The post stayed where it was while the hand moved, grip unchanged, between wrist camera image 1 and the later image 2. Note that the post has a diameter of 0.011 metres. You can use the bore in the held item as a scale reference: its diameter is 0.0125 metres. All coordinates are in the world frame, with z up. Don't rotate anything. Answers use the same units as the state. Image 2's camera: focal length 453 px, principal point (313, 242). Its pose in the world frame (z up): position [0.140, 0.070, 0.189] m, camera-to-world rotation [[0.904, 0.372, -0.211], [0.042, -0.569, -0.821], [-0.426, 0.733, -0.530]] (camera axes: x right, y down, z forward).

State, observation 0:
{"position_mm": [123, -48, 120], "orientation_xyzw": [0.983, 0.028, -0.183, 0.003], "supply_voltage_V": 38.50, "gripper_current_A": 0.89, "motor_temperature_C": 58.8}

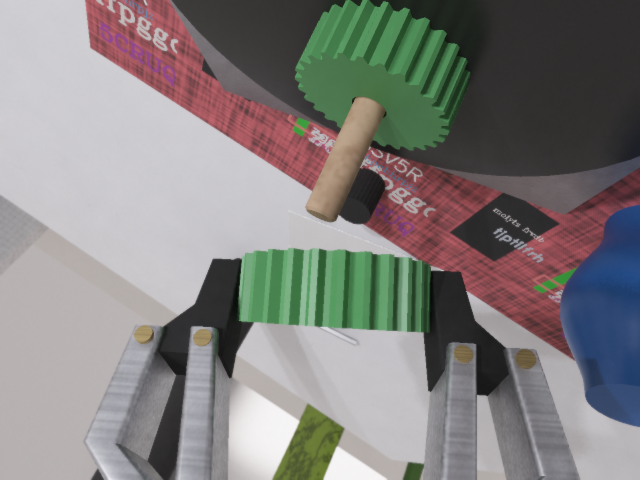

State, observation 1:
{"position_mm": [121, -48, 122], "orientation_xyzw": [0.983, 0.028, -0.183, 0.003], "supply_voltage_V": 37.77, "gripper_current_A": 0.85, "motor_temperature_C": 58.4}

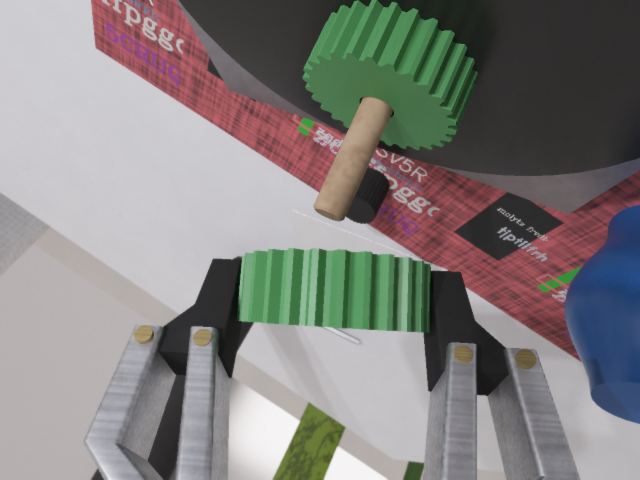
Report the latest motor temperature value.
58.4 C

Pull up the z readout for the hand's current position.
122

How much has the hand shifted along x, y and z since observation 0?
[-2, 0, 2]
